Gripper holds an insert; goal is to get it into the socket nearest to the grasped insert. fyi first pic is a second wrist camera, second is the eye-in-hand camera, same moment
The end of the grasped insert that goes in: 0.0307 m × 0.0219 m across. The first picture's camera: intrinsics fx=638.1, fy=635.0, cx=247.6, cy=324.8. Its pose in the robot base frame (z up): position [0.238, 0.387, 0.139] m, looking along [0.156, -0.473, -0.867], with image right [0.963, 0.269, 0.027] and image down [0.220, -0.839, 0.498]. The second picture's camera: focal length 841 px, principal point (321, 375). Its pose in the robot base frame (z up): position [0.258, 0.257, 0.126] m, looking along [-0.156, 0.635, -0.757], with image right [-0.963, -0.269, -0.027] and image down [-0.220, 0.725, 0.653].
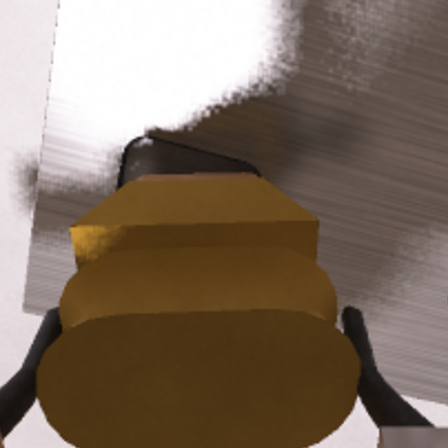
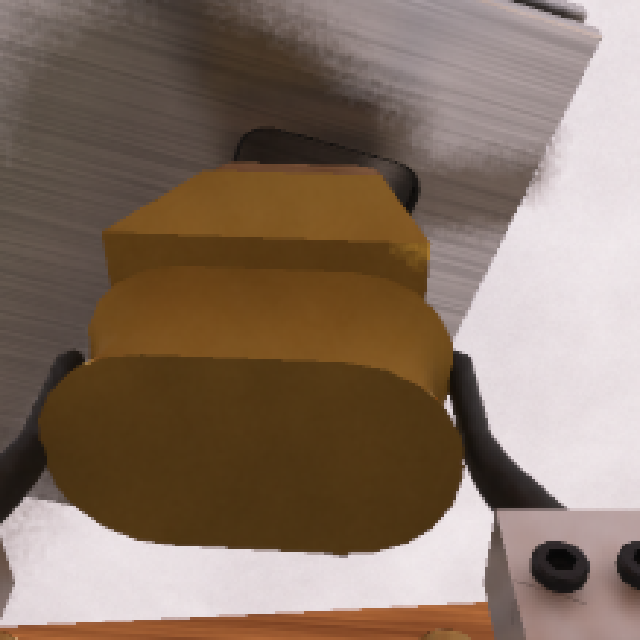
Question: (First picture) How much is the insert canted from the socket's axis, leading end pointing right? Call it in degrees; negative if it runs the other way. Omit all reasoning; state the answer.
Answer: -3
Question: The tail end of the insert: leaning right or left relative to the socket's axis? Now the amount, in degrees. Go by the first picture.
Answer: Right, 3°
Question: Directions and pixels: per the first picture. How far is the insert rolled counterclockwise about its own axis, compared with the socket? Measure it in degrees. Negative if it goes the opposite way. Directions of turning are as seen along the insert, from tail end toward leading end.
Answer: +16
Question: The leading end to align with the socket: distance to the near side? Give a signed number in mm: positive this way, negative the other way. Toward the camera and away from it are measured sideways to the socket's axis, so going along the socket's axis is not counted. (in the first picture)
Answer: +0.9
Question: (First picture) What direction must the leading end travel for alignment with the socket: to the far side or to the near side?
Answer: Near side
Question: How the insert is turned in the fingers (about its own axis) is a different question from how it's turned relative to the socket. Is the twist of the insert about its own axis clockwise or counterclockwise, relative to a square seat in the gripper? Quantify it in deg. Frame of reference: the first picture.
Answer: 0°
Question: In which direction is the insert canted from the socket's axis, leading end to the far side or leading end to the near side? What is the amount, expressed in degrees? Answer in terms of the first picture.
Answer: Near side, 4°
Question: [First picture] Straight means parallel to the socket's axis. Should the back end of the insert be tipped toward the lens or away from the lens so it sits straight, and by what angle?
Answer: Toward the lens, 4°
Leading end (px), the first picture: (199, 215)
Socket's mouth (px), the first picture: (187, 199)
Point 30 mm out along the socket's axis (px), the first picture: (178, 246)
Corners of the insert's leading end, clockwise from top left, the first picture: (132, 175), (260, 172), (259, 252), (141, 255)
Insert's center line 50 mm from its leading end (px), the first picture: (200, 336)
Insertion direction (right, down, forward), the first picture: [-0.03, -0.50, 0.87]
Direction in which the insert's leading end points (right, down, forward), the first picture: [-0.07, -0.56, 0.82]
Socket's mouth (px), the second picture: (318, 206)
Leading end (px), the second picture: (299, 219)
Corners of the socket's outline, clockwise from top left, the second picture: (246, 124), (423, 173), (381, 279), (219, 238)
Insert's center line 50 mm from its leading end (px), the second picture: (265, 387)
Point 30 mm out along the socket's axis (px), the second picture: (312, 300)
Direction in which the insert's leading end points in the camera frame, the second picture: [0.07, -0.59, 0.81]
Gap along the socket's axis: 7.4 mm
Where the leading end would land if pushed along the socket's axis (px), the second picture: (301, 199)
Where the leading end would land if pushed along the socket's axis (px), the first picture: (200, 205)
